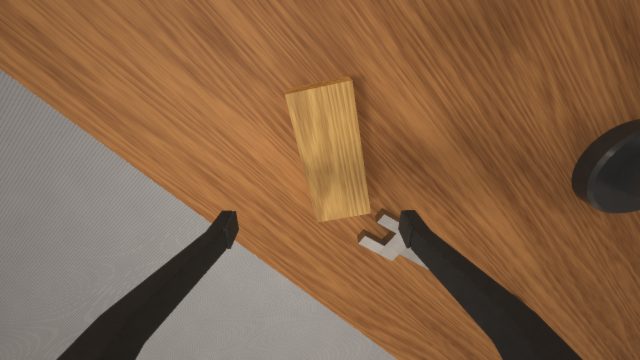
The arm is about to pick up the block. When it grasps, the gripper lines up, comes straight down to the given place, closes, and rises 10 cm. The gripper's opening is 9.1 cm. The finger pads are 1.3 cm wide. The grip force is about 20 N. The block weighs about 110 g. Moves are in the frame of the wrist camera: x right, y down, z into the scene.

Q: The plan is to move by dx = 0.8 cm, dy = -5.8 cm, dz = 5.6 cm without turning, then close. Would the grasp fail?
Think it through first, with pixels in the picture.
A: Open fingertips: (270, 134) and (388, 134)
Their height above the table: 3.4 cm
Way in: clear.
Between the pads: nothing. They close 0.2 cm short of it.
Answer: Yes.

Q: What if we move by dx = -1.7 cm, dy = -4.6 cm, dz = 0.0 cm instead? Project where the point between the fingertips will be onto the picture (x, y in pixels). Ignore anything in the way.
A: (288, 137)

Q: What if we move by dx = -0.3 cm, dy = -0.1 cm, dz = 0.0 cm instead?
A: (314, 217)

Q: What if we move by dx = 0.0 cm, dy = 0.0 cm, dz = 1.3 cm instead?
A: (318, 216)

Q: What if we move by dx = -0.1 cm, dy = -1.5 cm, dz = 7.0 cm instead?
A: (318, 189)

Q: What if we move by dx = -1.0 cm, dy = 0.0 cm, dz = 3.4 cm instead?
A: (304, 212)

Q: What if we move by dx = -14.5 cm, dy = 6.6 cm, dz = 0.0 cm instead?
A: (61, 336)

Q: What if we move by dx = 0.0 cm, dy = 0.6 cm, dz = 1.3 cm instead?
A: (318, 226)

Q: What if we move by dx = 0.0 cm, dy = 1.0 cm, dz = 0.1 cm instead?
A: (318, 237)
